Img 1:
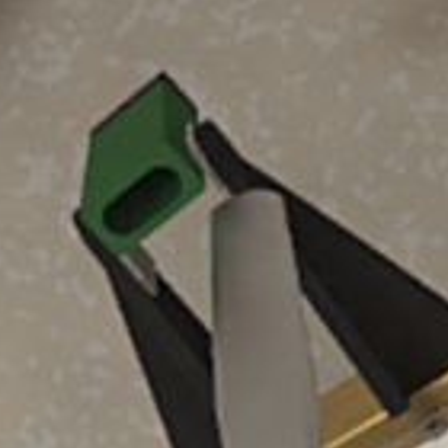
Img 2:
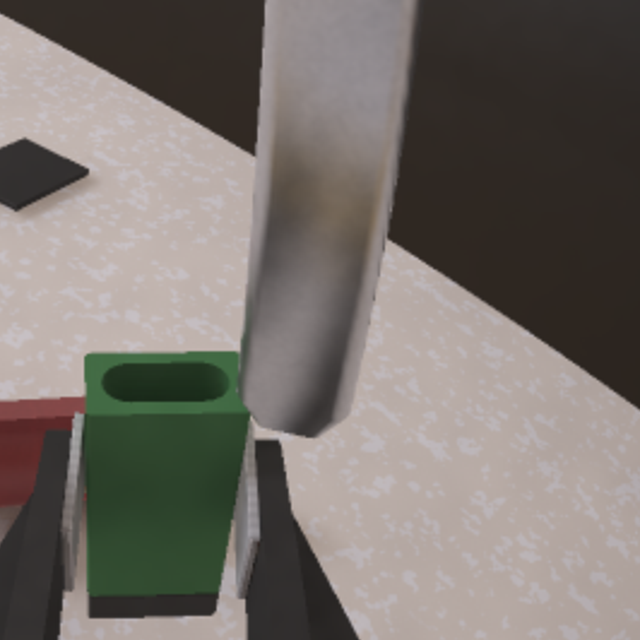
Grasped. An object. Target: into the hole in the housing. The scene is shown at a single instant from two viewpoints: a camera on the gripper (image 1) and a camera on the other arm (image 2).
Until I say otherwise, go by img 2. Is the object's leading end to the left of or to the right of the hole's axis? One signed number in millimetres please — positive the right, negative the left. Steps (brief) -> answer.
Leading end at (289, 425), hole at (166, 381)
Gap along the axis ≈ 2.3 mm
Pushed straight in, it lands at (286, 439)
Its miss has a component of 127.2 px to the right
Scale that way ≈ 8.85 px/mm
Offset = 127.2 / 8.85 = 14.4 mm
Final answer: +14.4
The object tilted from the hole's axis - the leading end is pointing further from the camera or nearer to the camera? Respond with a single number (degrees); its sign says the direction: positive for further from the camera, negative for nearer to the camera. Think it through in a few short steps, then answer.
If it were straight, the object would be seen about 46° from end-on
It's seen about 44° from end-on
Its rear end leans 46 - 44 = 2° nearer to the camera, so its leading end points further from the camera
Final answer: +2
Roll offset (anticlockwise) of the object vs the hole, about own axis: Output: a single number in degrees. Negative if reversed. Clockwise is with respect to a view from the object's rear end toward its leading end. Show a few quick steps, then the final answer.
Across its leading end, its midline runs from (256, 418) to (322, 432)
Matched to the hole, that would run from (255, 427) to (322, 423)
So it's rolled about 21° clockwise
Final answer: -21
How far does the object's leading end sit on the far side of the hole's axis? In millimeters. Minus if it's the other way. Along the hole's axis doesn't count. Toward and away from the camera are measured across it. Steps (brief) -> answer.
Img 2: leading end at (289, 425), hole at (166, 381)
Img 1: leading end at (242, 201), hole at (141, 201)
Let g be the gap along the axis, d the offset away from img 2's camera, and s the offset to the right in img 2
s ≈ 14.4 mm
In img 2 it looks -3.8 mm out along the axis: 0.74 g + 0.67 d - 0.06 s = -3.8
In img 1 it looks -0.4 mm out along the axis: 0.37 g - 0.8 d - 0.47 s = -0.4
Solving: g = 2.3 mm, d = -6.9 mm
Final answer: -6.9
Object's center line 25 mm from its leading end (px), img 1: (252, 275)
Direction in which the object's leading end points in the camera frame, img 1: [-0.04, -0.61, 0.79]
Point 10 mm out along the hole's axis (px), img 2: (170, 314)
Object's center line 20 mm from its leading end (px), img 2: (311, 277)
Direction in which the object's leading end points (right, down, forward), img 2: [0.03, 0.76, 0.65]
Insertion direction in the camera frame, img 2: [0.00, 0.78, 0.63]
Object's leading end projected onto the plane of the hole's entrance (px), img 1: (241, 196)
